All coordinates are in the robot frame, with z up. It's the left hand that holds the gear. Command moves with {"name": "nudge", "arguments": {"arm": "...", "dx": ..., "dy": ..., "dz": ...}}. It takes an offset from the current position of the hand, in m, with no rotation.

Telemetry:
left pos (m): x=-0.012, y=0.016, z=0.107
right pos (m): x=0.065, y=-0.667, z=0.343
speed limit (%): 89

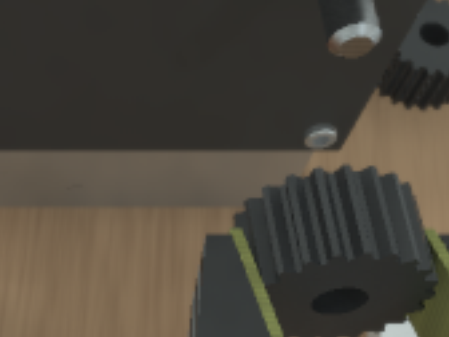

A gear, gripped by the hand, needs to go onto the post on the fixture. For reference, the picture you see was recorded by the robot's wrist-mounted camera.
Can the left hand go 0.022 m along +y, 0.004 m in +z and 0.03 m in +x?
{"name": "nudge", "arguments": {"arm": "left", "dx": 0.030, "dy": 0.022, "dz": 0.004}}
